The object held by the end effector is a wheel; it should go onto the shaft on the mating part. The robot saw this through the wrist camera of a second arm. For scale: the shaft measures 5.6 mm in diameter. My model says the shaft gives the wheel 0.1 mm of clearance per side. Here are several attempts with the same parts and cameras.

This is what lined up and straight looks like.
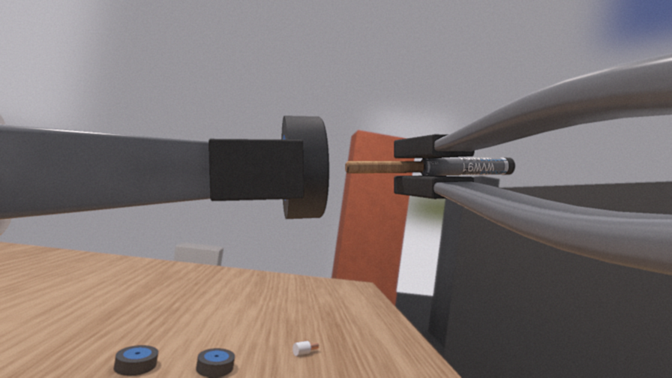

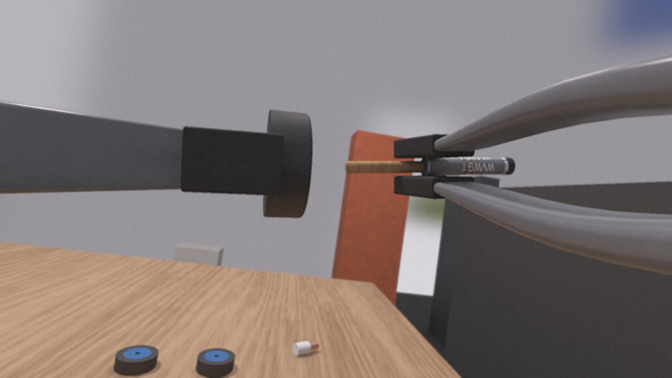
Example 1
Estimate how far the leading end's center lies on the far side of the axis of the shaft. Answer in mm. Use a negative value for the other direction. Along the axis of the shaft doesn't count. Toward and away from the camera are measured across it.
-3.4
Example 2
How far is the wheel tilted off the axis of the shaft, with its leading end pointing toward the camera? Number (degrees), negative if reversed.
-1

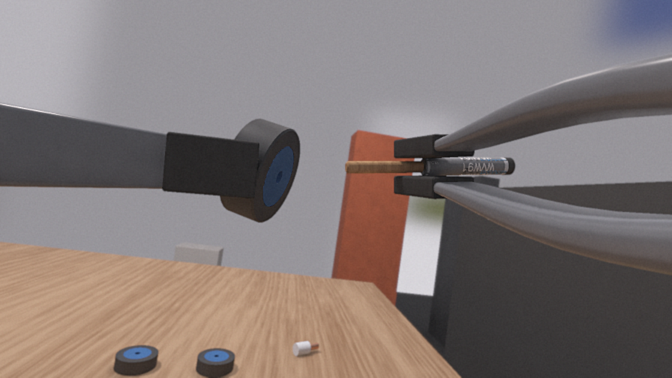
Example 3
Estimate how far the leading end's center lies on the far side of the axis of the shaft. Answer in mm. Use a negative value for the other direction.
+6.1
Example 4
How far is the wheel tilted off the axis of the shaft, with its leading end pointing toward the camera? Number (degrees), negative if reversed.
+26

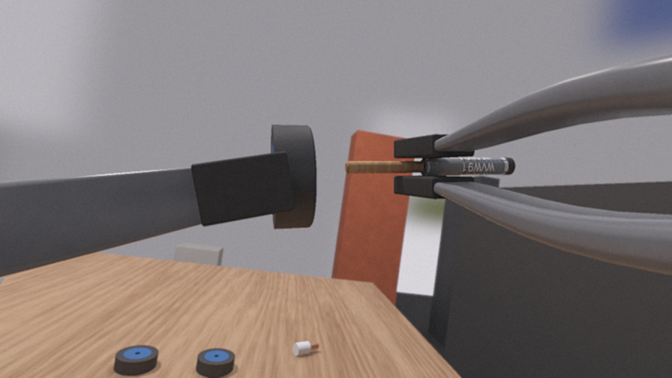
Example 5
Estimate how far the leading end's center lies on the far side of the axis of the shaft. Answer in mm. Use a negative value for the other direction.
-0.5
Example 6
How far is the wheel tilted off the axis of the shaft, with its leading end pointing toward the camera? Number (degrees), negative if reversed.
0

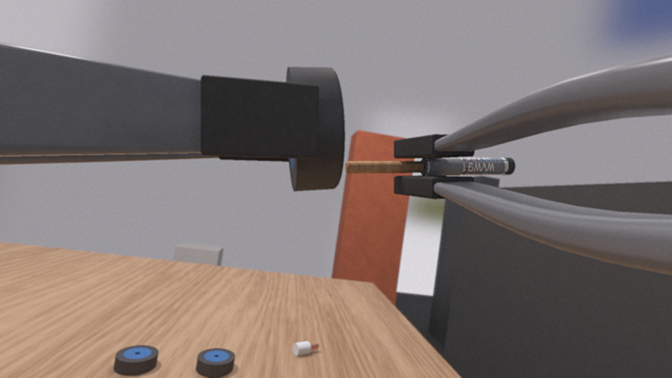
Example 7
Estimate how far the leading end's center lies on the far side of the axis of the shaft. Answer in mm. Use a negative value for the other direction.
-22.8
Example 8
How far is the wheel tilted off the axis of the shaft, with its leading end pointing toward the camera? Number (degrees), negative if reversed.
+1

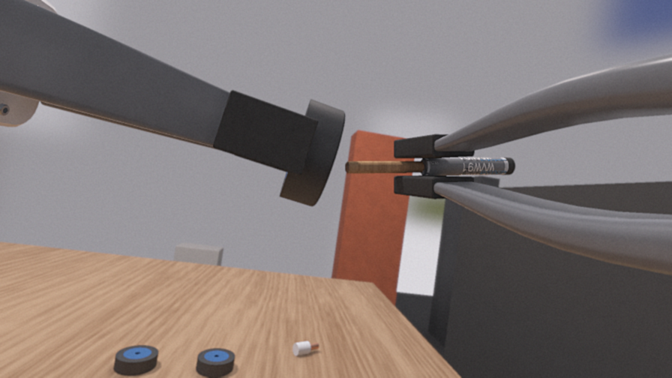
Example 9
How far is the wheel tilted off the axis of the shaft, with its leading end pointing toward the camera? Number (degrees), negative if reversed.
+4
